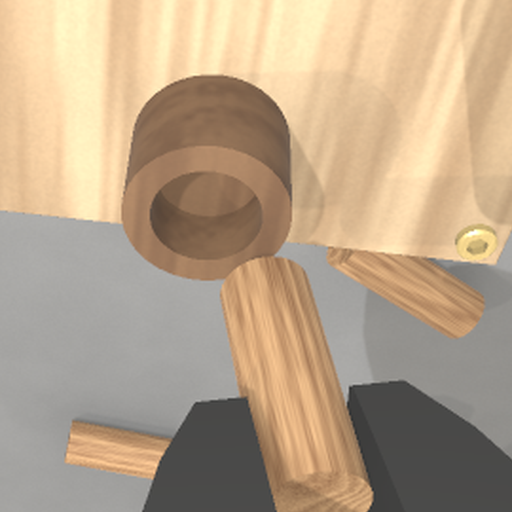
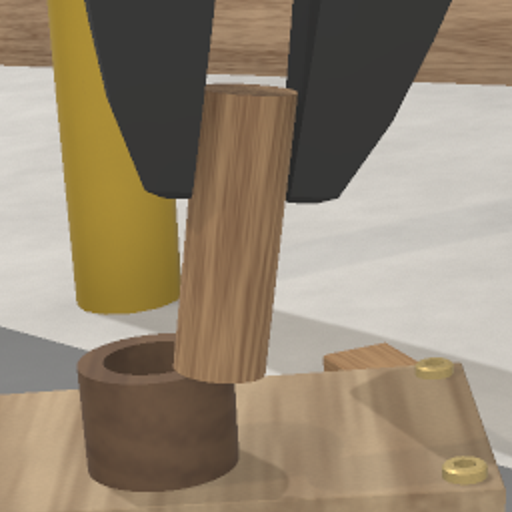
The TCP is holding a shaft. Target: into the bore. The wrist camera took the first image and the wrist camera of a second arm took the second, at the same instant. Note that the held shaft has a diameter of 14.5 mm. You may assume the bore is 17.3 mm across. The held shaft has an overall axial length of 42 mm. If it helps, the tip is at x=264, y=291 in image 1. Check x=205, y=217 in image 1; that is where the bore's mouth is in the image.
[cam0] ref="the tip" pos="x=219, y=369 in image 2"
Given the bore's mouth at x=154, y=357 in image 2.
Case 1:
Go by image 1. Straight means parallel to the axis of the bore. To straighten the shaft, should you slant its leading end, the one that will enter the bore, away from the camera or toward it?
toward
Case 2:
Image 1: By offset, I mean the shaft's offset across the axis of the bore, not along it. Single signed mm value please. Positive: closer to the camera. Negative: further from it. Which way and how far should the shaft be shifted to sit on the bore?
14
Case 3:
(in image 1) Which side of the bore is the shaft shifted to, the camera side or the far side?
The far side, 14 mm.
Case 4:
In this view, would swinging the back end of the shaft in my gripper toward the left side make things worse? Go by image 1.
No
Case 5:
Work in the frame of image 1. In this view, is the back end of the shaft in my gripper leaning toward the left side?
No
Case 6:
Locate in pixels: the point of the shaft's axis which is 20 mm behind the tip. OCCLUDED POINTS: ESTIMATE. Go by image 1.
x=287, y=381
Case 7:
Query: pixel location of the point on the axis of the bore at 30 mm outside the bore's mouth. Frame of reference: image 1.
x=196, y=362
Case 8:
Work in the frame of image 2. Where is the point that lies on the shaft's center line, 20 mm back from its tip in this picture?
x=232, y=243
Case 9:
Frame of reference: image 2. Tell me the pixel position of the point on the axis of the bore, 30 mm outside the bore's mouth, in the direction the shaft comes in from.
x=139, y=176
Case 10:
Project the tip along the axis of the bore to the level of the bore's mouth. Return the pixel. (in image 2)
x=219, y=378
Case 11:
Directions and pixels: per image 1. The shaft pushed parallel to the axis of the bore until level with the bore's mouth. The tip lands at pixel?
x=264, y=285
